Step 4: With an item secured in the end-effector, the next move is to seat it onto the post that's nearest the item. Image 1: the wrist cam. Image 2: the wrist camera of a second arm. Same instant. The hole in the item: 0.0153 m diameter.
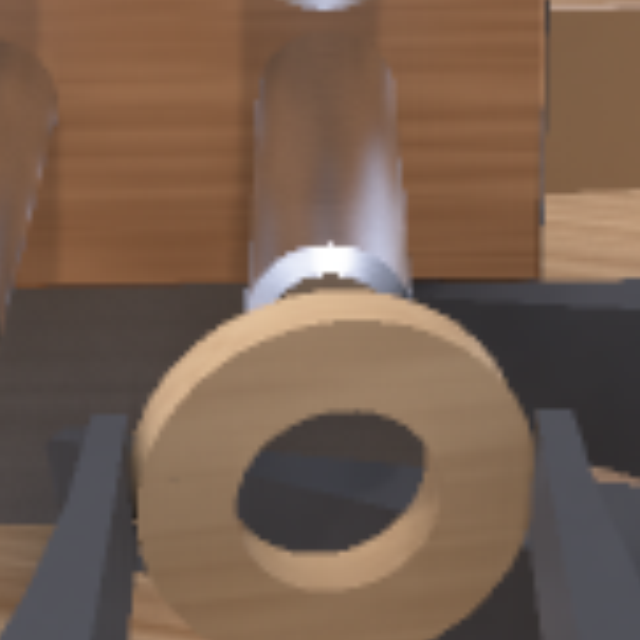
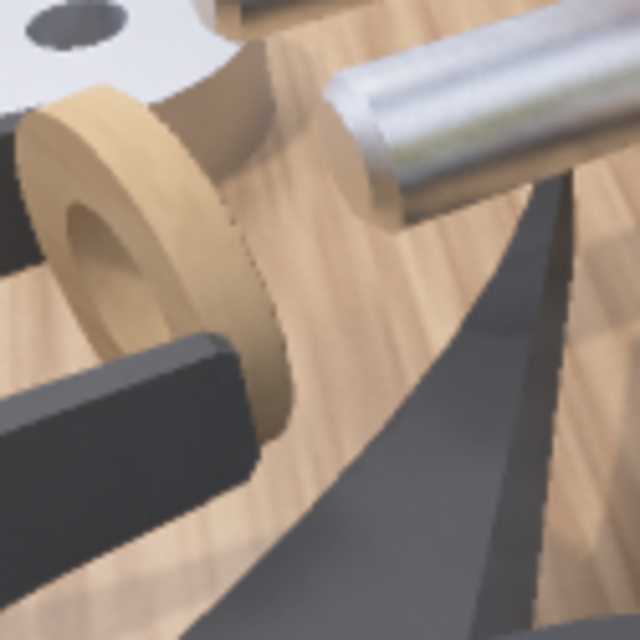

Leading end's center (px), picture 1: (326, 467)
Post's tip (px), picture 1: (329, 330)
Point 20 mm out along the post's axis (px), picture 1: (331, 456)
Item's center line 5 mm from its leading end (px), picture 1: (338, 500)
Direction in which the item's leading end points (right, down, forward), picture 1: [-0.19, -0.50, 0.84]
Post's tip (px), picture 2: (344, 161)
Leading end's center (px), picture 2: (183, 265)
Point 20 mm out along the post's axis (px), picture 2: (85, 249)
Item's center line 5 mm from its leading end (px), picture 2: (123, 295)
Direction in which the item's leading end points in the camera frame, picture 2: [0.71, -0.42, 0.56]
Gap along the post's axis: 13.5 mm
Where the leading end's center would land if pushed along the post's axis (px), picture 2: (349, 206)
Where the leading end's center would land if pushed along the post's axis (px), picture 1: (325, 383)
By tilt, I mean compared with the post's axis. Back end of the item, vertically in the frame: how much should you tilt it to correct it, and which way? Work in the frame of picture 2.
6°, up
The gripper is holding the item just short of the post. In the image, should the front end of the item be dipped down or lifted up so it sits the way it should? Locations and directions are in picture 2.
down
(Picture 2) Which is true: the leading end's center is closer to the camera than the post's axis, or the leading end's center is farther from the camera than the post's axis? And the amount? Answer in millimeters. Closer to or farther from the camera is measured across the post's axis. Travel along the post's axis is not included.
Farther, 3.2 mm
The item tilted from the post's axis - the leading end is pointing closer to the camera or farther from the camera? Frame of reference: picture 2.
Farther
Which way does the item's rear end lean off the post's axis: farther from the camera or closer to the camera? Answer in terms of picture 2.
Closer
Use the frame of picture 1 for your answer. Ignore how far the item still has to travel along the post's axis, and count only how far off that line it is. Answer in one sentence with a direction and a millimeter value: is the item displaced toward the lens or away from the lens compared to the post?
It is displaced 4.7 mm away from the lens.
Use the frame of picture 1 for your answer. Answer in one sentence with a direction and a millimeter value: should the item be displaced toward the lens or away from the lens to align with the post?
It should be displaced 4.7 mm toward the lens.
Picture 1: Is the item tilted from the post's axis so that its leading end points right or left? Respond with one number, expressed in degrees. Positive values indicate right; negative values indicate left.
-10
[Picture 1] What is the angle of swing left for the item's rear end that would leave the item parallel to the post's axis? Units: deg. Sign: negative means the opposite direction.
10
